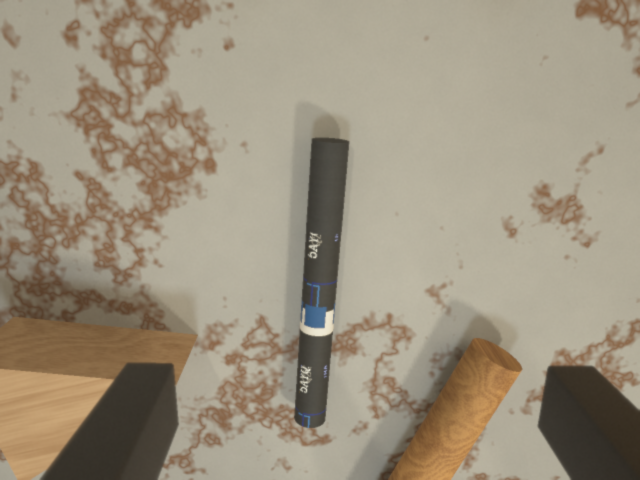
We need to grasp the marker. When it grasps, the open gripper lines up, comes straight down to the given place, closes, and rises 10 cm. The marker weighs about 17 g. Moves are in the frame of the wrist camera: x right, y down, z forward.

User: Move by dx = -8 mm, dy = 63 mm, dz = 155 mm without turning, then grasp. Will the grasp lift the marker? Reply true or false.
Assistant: false
